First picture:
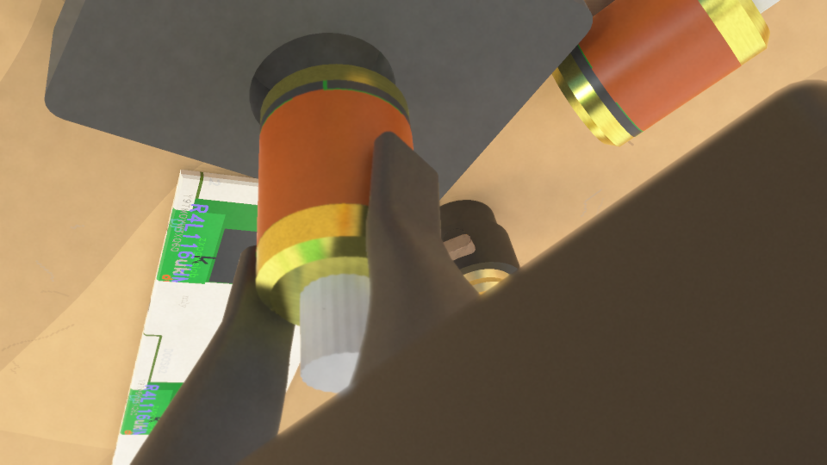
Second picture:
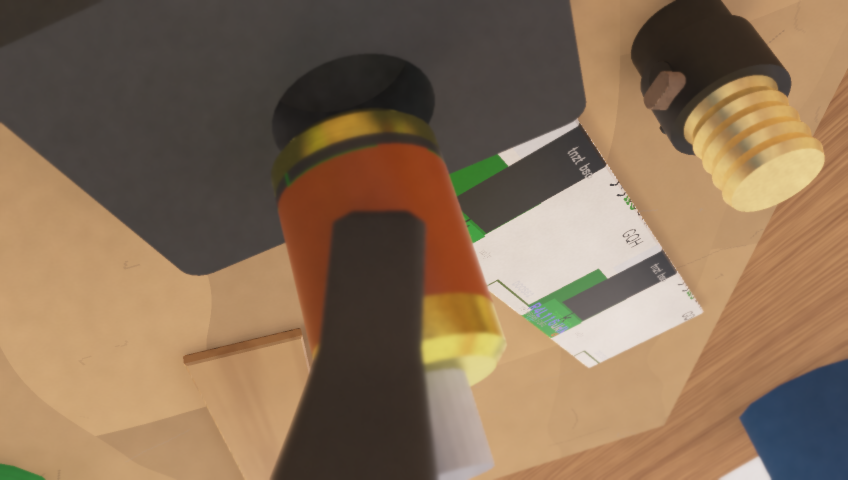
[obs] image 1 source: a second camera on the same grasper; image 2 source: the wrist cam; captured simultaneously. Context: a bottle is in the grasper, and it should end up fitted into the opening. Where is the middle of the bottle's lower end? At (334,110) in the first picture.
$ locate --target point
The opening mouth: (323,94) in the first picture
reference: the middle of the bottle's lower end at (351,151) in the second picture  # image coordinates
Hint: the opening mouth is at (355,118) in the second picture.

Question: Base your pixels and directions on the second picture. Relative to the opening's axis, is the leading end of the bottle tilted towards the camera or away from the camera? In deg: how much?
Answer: 9° towards

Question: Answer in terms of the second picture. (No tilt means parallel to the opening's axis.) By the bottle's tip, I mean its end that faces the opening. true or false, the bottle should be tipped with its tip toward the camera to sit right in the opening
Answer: false

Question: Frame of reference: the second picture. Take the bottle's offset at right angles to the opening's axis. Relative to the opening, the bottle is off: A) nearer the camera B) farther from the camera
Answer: A

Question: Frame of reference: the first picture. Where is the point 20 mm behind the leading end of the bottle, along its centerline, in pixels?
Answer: (339,204)

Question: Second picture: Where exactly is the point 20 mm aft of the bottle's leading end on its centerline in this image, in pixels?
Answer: (386,271)

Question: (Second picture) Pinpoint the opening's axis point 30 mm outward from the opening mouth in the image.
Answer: (405,274)

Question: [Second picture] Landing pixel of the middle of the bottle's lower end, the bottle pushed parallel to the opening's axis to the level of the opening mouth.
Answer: (338,106)

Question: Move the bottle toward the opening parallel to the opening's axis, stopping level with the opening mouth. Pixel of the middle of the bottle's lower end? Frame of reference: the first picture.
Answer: (327,76)
